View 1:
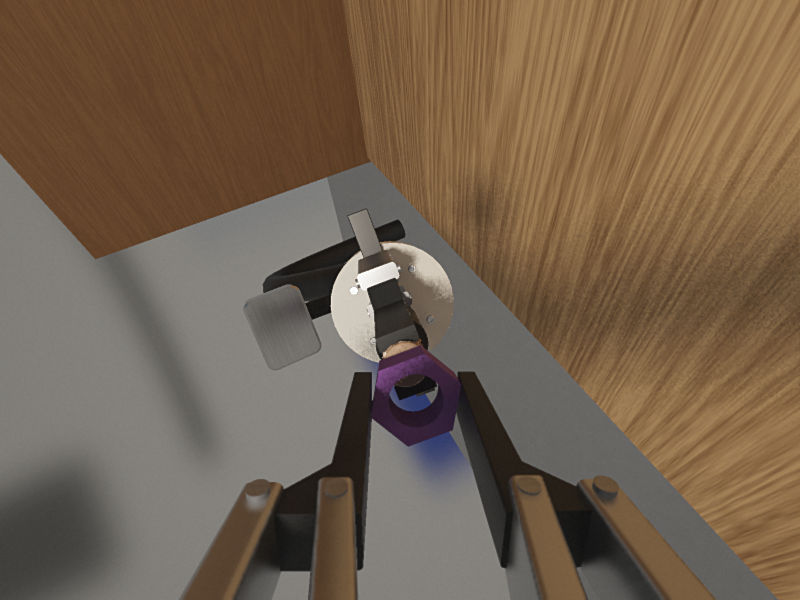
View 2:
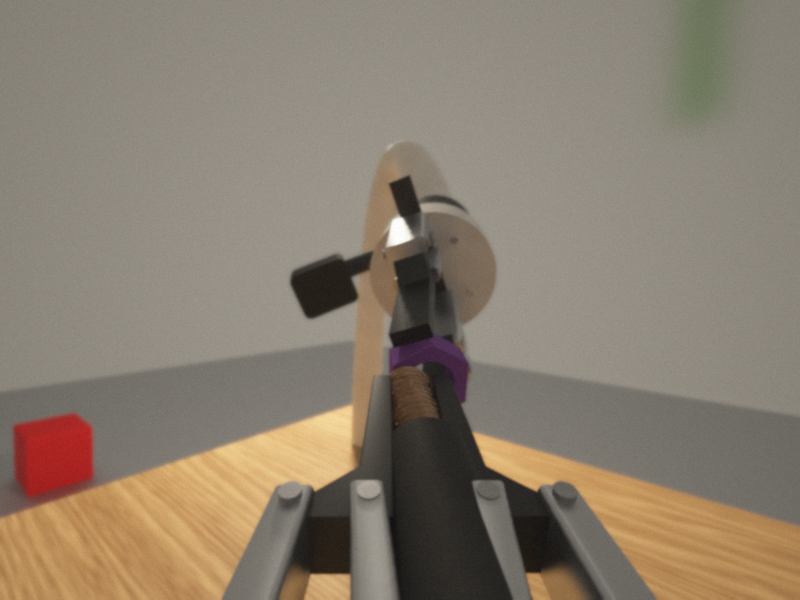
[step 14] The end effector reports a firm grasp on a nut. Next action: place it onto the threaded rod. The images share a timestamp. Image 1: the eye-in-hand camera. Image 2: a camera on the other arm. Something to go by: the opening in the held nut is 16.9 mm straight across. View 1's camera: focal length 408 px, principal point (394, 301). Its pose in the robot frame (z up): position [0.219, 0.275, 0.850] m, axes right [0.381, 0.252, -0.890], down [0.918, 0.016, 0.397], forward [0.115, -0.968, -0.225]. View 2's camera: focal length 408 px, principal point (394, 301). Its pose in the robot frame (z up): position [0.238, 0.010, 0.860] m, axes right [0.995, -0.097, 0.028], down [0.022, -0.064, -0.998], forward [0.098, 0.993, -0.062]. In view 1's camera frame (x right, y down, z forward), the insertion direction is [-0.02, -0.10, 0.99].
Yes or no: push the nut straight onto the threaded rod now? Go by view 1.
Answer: No. Shift the nut 0.0009 m left and 0.0080 m towards the camera. Then slide it straight on.
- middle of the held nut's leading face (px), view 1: (413, 387)
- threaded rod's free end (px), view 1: (405, 365)
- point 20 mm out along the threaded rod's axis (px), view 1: (409, 382)
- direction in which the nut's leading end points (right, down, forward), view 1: [-0.02, -0.10, 0.99]
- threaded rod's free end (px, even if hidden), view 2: (406, 386)
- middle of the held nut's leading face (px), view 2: (430, 384)
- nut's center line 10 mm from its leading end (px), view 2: (425, 370)
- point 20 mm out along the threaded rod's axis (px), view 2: (399, 360)
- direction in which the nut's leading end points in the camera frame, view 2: [0.10, 0.31, -0.95]
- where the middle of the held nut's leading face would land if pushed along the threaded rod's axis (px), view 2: (430, 384)
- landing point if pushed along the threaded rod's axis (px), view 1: (413, 387)
